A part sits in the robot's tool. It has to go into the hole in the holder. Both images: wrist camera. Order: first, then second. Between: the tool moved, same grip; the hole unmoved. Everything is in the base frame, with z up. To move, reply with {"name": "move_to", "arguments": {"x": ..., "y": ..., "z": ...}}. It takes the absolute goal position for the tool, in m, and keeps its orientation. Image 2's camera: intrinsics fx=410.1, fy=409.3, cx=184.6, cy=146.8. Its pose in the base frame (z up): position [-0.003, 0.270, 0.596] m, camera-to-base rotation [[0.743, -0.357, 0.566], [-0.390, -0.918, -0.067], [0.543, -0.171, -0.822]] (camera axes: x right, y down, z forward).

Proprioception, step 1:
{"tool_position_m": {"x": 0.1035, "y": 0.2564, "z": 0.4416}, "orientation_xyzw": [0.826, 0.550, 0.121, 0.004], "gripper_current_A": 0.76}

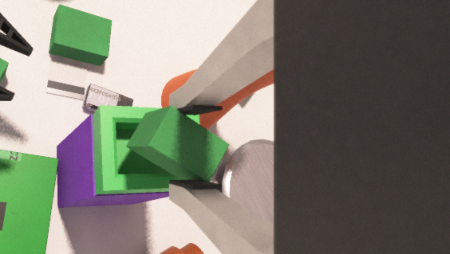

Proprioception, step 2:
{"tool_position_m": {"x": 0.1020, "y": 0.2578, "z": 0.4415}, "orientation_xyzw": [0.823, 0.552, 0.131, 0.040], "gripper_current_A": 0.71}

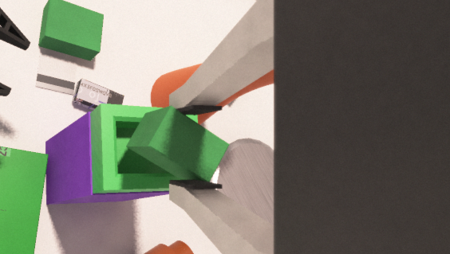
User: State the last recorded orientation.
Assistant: [0.823, 0.552, 0.131, 0.040]
